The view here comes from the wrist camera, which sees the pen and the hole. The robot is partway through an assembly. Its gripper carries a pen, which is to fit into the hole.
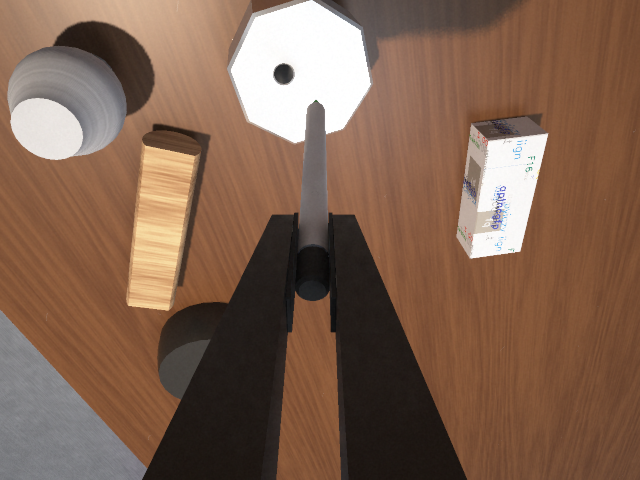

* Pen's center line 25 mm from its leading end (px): [315, 118]
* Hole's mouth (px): [283, 74]
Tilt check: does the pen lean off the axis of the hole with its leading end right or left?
Right
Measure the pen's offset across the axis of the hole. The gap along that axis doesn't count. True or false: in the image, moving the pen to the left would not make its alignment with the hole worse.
True
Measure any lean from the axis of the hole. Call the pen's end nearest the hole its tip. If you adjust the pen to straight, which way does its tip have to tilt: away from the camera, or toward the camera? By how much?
Toward the camera, 3 degrees
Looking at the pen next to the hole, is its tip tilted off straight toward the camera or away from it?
Its tip is tilted off away from the camera.
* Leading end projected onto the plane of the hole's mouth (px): [311, 88]
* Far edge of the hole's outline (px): [286, 83]
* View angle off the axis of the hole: 17 deg
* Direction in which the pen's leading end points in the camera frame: [0.00, -0.59, 0.81]
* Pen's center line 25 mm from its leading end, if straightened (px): [322, 118]
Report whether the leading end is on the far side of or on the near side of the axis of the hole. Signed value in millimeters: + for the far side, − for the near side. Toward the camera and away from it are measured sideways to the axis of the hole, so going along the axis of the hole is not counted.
11
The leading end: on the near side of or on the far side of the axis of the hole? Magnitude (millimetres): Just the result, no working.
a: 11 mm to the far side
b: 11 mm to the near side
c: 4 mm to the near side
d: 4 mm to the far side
a
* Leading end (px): [316, 99]
